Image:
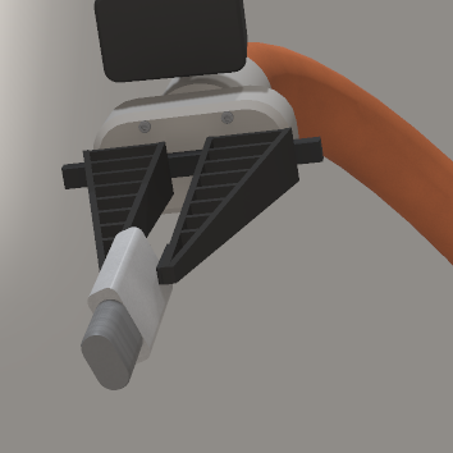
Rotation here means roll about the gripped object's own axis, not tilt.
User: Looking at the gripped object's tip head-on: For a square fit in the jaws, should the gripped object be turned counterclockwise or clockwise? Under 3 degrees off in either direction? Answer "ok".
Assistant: Clockwise
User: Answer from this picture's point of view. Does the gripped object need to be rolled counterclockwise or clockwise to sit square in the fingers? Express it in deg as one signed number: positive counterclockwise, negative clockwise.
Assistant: -20
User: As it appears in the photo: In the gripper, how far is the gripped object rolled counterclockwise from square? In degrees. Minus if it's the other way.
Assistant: 20
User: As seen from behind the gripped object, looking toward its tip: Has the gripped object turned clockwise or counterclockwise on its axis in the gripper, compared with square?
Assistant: Clockwise
